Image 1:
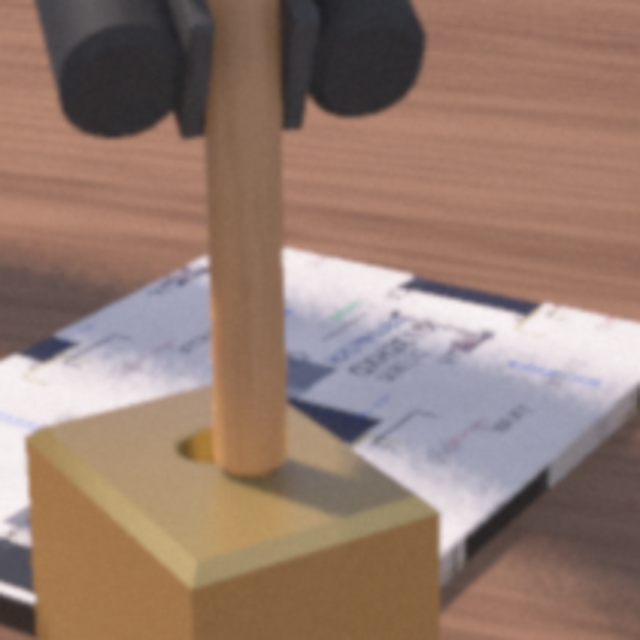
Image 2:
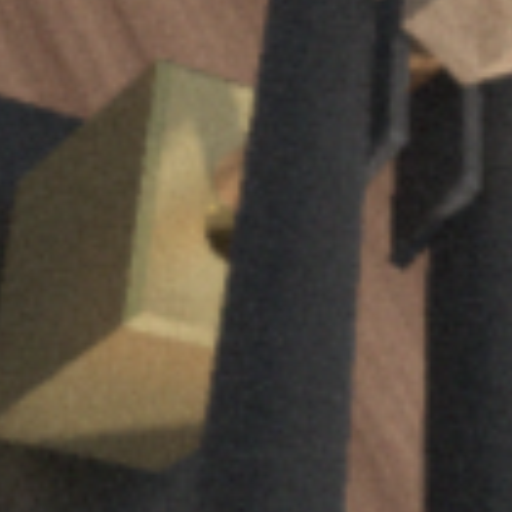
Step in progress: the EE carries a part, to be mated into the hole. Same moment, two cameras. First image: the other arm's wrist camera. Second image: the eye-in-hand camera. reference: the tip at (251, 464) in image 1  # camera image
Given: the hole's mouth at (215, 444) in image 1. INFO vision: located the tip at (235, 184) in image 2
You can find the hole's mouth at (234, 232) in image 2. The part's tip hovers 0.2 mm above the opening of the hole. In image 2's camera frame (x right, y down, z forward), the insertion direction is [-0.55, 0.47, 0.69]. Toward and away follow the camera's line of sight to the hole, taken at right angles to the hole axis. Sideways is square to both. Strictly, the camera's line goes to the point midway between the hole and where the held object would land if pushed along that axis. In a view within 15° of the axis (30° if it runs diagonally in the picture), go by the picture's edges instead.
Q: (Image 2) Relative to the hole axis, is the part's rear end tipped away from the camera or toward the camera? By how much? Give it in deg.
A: 0 deg

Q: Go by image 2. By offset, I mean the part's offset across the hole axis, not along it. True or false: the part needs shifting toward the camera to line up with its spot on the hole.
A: True

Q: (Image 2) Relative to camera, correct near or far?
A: Near

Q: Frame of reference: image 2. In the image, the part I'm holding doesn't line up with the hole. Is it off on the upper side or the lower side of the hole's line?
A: upper

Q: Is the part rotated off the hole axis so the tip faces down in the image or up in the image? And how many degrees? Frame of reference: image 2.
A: 0 deg

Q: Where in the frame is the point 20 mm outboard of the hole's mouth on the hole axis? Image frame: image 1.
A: (207, 158)

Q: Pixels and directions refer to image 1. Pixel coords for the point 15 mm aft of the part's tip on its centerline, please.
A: (245, 248)

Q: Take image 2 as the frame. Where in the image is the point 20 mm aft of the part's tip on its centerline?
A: (354, 94)

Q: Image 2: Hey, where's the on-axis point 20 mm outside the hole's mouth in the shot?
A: (353, 144)

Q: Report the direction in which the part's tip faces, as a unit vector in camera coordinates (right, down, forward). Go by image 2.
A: [-0.56, 0.47, 0.69]

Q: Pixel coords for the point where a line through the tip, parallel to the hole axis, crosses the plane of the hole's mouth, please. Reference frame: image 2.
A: (235, 184)

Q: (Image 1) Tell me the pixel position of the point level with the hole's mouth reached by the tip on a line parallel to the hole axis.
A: (251, 466)
